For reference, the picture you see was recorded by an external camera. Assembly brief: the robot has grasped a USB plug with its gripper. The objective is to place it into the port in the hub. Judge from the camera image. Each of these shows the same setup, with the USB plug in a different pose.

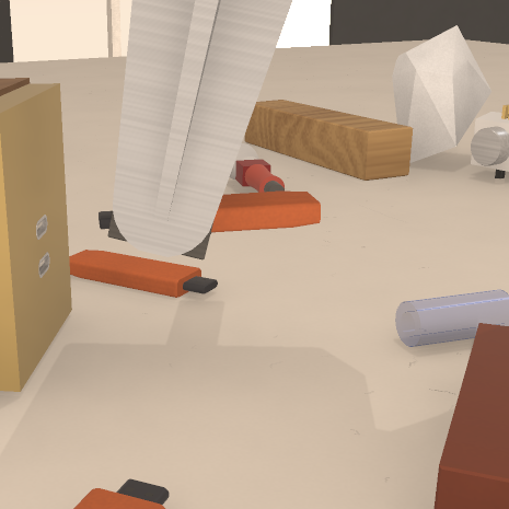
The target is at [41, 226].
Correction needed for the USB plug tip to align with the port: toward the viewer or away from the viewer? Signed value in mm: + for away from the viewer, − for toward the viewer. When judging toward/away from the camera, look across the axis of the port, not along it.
4.2

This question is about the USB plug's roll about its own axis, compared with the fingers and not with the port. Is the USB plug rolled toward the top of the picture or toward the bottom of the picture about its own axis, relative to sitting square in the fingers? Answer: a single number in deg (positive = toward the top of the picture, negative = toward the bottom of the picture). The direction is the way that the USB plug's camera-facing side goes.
0

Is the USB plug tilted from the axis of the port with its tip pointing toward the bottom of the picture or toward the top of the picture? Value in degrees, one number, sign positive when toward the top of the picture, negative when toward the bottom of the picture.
-4
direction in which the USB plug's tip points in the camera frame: [-1.00, 0.06, -0.01]

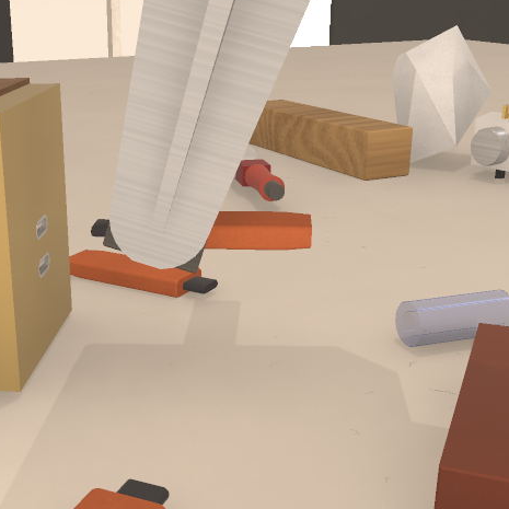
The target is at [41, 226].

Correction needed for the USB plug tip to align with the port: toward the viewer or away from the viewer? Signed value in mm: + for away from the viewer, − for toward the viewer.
0.0

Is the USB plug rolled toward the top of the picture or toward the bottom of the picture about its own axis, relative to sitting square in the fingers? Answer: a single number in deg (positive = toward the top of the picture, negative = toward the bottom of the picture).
0

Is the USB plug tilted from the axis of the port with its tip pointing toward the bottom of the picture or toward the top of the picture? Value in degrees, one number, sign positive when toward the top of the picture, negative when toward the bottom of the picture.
0
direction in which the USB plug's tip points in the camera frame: [-0.98, -0.03, 0.20]

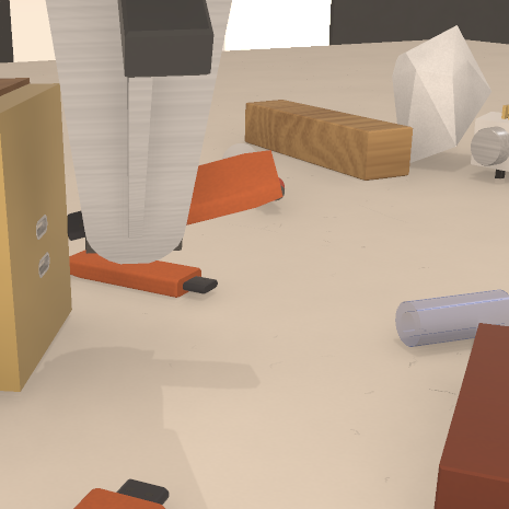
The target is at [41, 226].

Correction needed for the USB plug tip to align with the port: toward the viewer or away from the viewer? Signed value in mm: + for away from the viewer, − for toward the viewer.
0.2

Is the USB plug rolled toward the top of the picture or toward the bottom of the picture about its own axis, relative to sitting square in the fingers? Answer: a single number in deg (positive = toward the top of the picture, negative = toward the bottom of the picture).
0

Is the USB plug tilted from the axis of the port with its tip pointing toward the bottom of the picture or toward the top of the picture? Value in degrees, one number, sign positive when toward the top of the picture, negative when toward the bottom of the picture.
-15
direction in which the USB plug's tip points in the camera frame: [-0.95, 0.23, 0.21]

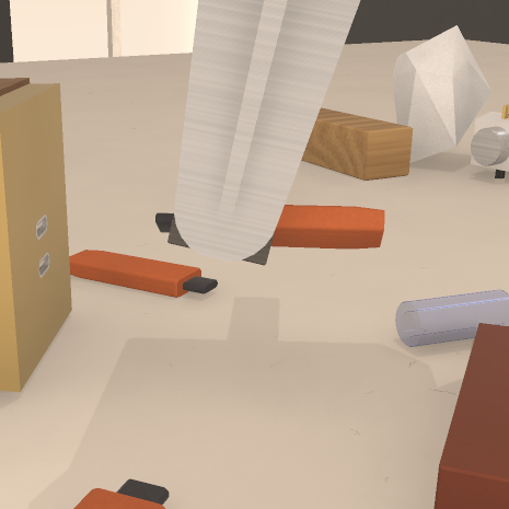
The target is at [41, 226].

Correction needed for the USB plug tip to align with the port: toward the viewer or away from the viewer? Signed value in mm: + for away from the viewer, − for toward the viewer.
0.0

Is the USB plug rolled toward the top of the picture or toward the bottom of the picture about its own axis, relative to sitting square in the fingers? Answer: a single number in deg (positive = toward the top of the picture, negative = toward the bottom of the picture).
32

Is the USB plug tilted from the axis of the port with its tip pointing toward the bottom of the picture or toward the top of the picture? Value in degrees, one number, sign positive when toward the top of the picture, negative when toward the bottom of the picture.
1
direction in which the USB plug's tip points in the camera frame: [-0.97, -0.05, 0.25]

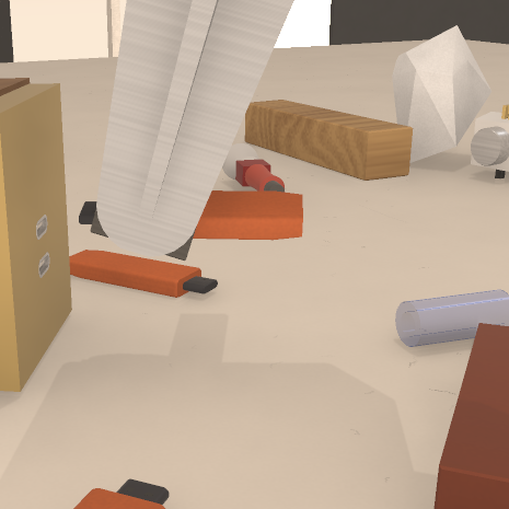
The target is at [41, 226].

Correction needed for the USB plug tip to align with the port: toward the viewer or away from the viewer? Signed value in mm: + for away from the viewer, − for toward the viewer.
4.1

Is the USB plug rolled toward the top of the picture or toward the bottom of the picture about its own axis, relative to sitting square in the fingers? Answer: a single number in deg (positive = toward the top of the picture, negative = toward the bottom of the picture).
-10

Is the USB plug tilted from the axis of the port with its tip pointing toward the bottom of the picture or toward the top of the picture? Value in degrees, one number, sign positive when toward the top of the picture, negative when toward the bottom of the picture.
0
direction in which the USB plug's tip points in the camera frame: [-0.98, -0.03, 0.20]

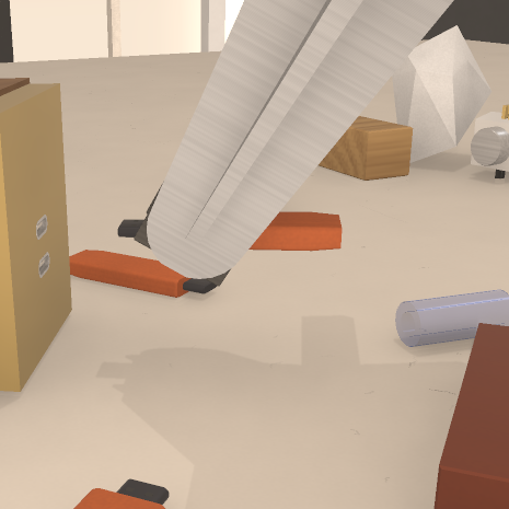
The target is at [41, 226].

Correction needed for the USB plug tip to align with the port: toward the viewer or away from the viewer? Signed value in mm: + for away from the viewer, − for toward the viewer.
0.0

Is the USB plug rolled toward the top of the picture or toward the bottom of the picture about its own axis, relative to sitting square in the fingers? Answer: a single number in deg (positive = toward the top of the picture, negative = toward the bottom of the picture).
6

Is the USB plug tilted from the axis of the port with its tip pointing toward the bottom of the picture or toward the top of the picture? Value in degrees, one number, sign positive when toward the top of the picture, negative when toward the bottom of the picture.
0
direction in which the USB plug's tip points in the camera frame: [-0.98, -0.03, 0.20]

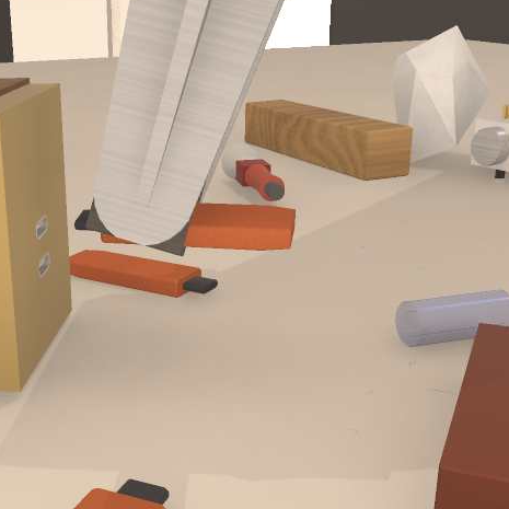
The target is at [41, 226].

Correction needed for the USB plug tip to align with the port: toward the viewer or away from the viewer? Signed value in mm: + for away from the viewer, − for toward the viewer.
-0.7

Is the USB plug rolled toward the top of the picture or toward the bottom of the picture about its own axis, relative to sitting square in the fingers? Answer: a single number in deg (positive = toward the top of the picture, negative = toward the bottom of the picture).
-26

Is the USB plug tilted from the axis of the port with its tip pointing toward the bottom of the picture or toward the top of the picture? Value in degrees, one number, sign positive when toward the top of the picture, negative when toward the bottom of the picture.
2
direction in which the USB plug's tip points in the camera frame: [-0.96, -0.07, 0.28]

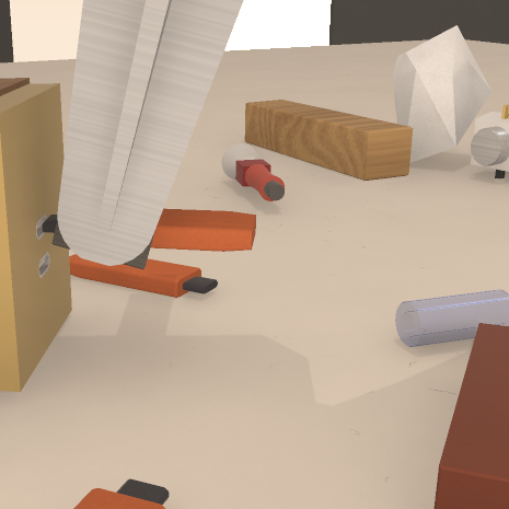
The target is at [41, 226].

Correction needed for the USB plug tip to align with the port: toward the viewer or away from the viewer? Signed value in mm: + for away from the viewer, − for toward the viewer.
-3.4

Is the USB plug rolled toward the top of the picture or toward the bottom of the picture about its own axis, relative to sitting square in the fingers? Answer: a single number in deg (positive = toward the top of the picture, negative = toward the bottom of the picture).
-3

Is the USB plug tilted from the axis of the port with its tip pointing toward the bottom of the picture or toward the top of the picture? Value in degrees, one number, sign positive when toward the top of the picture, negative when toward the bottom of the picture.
2
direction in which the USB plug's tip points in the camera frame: [-0.97, -0.07, 0.24]
